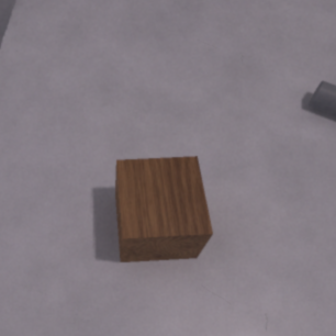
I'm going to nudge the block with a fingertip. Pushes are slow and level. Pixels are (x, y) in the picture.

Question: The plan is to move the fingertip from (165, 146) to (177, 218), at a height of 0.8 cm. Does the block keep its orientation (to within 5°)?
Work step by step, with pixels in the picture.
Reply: In the picture, it goes mostly down.
The center of mass is at (157, 210). Projected to the push's height, it's at (155, 219).
The push's line passes right of the center of mass.
Pushing down, right of the center of mass, turns it clockwise.
Answer: No
